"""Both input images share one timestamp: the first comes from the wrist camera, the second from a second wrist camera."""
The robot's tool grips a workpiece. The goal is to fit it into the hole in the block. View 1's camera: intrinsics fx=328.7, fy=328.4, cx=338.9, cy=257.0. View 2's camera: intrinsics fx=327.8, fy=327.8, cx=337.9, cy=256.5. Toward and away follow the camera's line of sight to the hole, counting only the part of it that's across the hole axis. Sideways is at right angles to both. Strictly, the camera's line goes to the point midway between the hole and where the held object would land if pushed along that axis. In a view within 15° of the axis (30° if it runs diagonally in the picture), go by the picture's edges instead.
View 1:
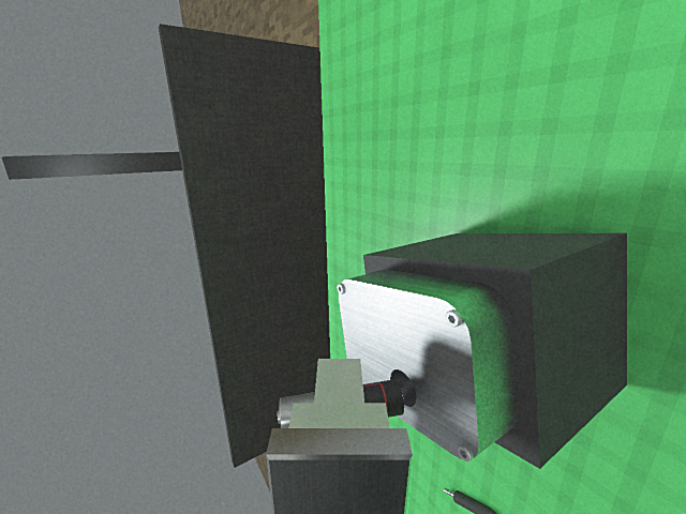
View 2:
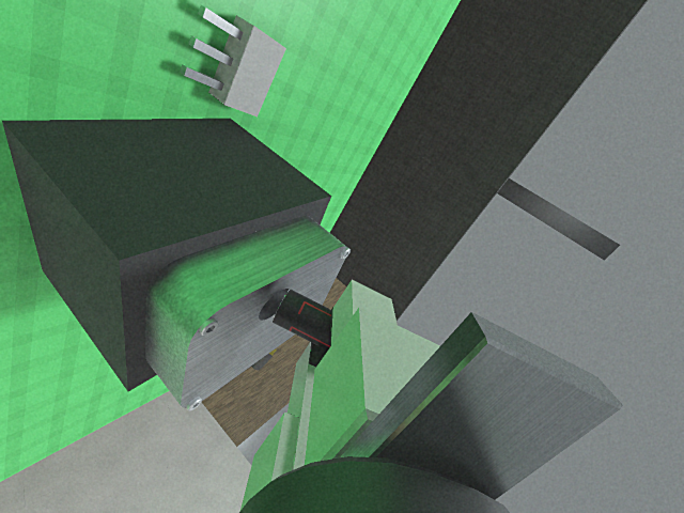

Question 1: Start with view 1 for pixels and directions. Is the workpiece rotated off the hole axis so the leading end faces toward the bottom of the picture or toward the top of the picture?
down

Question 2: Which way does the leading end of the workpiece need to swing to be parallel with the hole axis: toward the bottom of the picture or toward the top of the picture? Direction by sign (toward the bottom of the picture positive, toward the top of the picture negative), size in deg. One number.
-16

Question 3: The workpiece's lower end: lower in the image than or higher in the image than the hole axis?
lower

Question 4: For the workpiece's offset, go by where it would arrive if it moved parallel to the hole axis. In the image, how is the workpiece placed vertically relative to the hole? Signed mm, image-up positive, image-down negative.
-2.4 mm

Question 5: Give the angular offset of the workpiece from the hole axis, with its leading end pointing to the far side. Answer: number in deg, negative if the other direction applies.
-17

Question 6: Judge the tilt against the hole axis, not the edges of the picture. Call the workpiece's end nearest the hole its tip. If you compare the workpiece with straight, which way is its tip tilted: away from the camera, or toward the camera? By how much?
Toward the camera, 17 degrees
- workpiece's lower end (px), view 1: (399, 396)
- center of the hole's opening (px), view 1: (402, 387)
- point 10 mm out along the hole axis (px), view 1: (384, 397)
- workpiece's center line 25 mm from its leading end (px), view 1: (341, 406)
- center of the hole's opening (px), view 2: (275, 304)
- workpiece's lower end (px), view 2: (280, 305)
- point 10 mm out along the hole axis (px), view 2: (292, 321)
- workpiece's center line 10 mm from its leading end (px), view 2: (304, 317)
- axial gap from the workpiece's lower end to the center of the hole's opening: 2.8 mm
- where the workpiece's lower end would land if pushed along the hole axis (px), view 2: (276, 300)
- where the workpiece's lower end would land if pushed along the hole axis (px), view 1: (404, 394)
